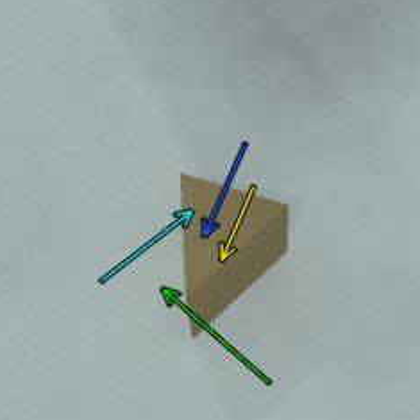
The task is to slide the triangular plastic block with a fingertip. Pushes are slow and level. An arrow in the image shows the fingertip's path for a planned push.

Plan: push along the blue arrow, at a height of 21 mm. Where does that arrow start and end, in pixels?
From (245, 143) to (204, 235)

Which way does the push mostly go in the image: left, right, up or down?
down

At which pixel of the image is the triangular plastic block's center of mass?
(220, 247)

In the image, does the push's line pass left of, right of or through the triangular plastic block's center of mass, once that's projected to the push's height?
Left of it

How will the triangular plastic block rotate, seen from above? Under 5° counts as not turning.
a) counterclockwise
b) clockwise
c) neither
a
